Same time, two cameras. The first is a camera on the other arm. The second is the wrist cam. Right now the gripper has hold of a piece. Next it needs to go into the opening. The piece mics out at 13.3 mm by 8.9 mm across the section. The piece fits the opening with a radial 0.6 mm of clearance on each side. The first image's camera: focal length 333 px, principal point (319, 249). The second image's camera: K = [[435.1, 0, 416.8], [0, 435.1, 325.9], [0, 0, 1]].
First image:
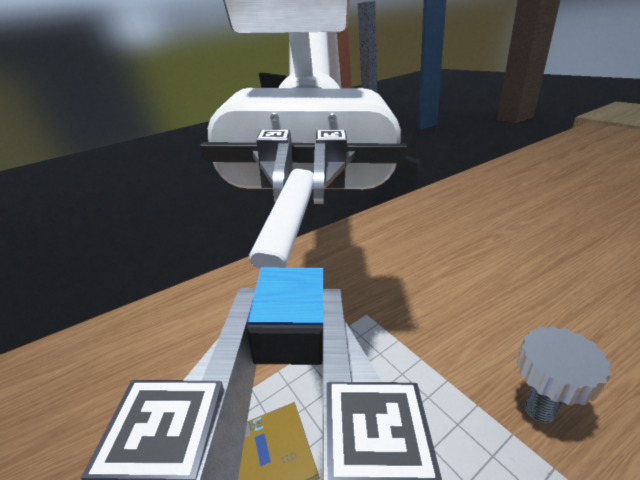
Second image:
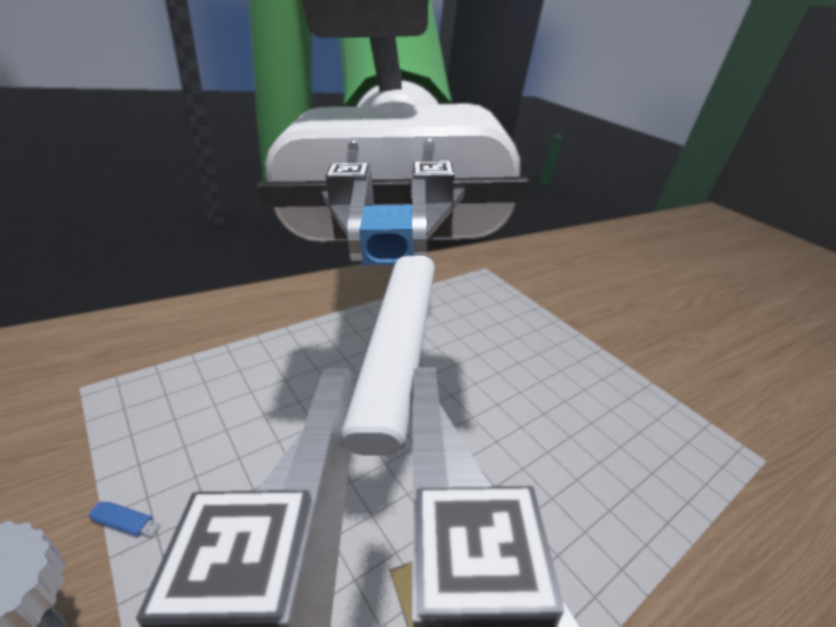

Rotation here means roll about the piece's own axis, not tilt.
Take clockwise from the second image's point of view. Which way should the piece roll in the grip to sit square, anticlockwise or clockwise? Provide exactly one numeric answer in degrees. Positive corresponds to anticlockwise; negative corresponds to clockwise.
-7
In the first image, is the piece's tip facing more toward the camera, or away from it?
Toward
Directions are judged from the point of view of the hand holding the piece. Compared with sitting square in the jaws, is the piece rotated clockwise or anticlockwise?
Anticlockwise
